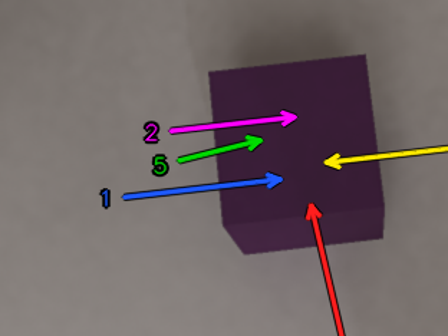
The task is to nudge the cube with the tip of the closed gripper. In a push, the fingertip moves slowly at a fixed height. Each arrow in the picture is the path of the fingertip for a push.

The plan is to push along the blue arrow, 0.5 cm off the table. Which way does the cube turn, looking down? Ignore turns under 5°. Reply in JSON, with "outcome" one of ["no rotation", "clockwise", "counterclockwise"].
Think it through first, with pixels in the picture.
The push goes from [124, 197] to [279, 179].
In the picture, it goes mostly right.
The center of mass is at [301, 160]. Projected to the push's height, it's at [305, 176].
The push's line passes through the center of mass.
Pushing right, through the center of mass, slides it with almost no turn.
Answer: {"outcome": "no rotation"}
